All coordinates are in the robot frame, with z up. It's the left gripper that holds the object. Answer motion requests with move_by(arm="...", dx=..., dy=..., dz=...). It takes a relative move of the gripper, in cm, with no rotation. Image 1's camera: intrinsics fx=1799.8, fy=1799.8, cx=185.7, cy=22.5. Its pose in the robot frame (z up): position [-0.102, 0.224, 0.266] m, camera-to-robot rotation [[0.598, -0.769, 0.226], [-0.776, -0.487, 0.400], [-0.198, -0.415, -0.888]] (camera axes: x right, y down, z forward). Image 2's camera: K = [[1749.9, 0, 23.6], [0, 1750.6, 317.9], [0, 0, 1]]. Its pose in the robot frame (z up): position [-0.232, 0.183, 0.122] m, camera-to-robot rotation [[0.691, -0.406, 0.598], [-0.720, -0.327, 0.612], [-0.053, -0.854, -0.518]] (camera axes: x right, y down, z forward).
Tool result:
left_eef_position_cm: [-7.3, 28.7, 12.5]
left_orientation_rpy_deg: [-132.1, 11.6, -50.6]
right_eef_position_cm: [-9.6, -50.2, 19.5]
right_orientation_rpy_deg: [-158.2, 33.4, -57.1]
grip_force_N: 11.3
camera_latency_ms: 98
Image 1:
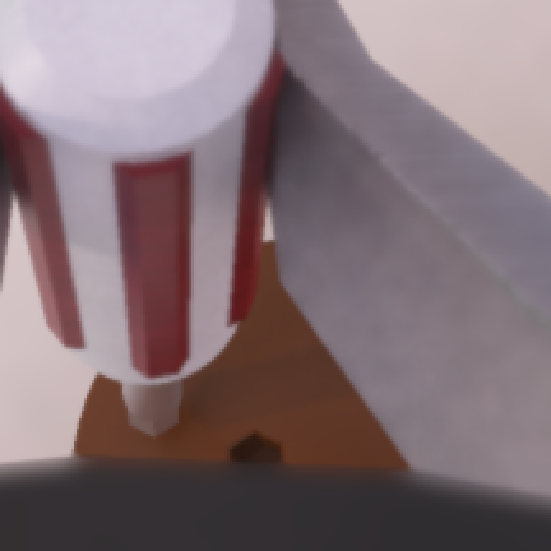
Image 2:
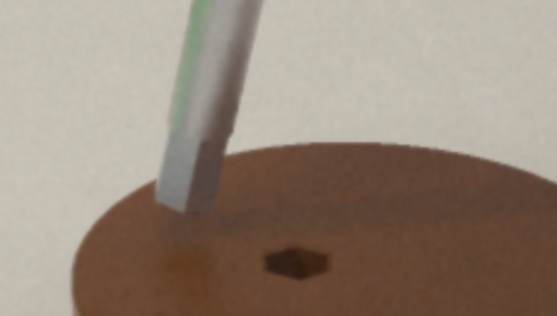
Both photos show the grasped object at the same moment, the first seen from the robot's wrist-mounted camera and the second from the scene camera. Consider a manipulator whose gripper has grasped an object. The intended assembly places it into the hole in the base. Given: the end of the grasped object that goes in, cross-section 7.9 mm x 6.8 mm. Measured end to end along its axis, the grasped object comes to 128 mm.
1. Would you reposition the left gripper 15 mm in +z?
move_by(arm="left", dx=0.0, dy=0.0, dz=1.5)
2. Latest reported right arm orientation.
[-158.2, 33.4, -57.1]
